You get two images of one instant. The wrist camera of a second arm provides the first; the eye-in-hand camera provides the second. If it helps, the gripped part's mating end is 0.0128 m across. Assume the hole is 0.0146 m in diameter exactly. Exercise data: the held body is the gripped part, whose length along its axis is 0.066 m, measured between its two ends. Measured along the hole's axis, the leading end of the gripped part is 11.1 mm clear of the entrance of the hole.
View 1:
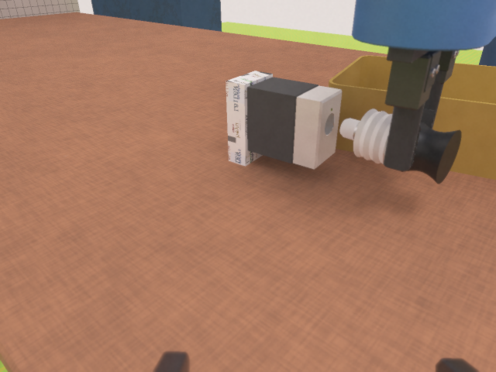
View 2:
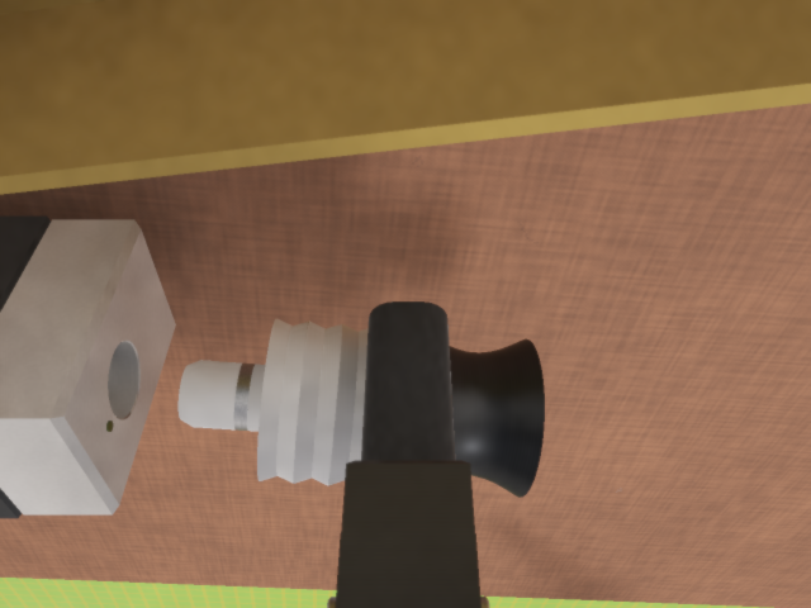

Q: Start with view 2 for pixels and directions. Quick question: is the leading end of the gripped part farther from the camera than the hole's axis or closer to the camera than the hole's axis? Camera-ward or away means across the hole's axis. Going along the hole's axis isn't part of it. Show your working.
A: View 2: tip at [184, 392], hole at [125, 379]
View 1: tip at [344, 126], hole at [329, 124]
Let g be the gap along the axis, d the offset away from view 2's camera, and s the offset downward in view 2
s ≈ 2.4 mm
In view 2 it looks 10.7 mm out along the axis: 0.93 g + 0.38 d = 10.7
In view 1 it looks -0.4 mm across the axis (down is positive): 0.85 d - 0.52 s = -0.4
Solving: g = 11.1 mm, d = 1.0 mm
Answer: farther

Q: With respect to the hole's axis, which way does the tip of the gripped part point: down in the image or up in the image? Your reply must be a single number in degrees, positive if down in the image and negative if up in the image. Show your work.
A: Tip at [184, 392]
50 mm back along its center line: [442, 410]
If it were straight, that would be at [446, 392]
The difference has a component of 19.3 px down in the image
At about 5.2 px/mm, that's 19.3 / 5.2 = 3.7 mm
Its tail end leans asin(3.7 / 50) = 4° that way, so its tip points up in the image
Answer: -4

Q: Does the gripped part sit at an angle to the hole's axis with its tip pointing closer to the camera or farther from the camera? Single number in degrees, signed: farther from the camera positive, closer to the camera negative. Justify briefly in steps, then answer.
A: If it were straight, the gripped part would be seen about 72° from end-on
It's seen about 79° from end-on
Its tail end leans 79 - 72 = 7° farther from the camera, so its tip points closer to the camera
Answer: -7

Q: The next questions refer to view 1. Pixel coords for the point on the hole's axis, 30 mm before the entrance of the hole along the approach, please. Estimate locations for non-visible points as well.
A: [373, 134]

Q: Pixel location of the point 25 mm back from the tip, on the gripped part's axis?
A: [379, 137]

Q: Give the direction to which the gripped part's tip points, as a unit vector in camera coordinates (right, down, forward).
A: [-0.73, -0.35, 0.59]

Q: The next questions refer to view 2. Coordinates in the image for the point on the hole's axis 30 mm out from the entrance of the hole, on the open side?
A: [283, 379]

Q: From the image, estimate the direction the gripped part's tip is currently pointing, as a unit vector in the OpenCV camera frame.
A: [-0.99, -0.09, -0.10]

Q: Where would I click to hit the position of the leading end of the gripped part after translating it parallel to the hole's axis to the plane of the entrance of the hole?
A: [126, 392]

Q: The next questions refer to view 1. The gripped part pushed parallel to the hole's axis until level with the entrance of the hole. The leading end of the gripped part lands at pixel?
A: [328, 123]

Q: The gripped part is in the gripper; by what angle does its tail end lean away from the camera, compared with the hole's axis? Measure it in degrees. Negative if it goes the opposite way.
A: -7
